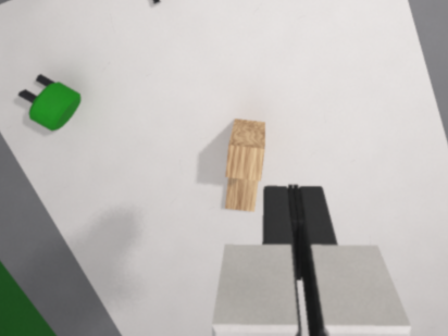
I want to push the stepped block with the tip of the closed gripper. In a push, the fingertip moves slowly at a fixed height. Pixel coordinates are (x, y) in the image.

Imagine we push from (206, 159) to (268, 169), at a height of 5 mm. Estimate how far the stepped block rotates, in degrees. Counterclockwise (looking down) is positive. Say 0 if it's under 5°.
64
